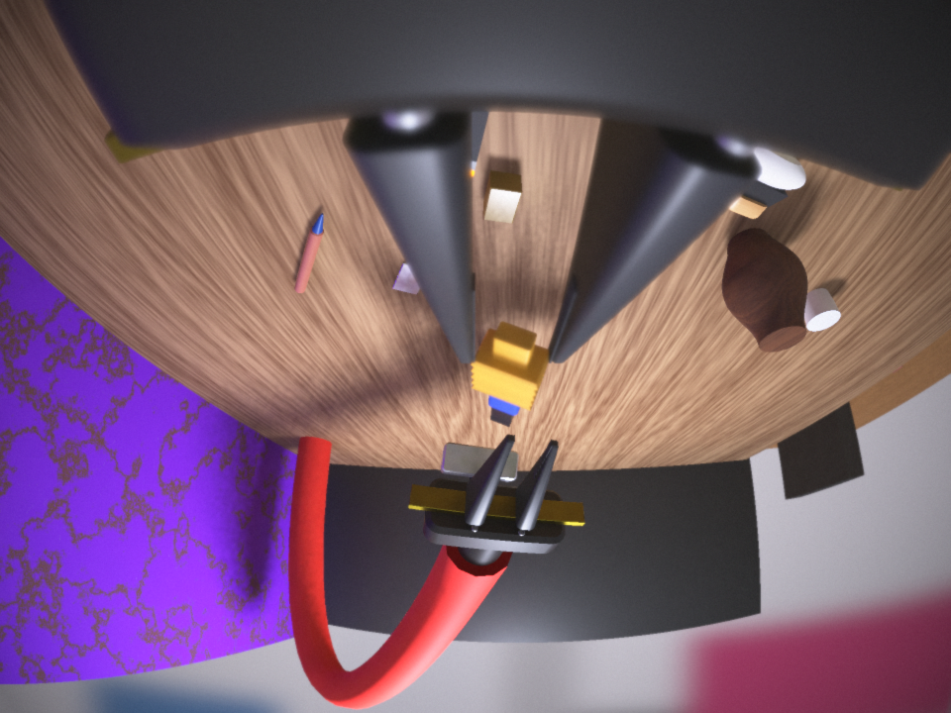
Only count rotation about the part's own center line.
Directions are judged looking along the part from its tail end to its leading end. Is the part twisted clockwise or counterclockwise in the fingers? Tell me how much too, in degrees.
23° clockwise
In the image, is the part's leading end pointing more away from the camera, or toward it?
Away
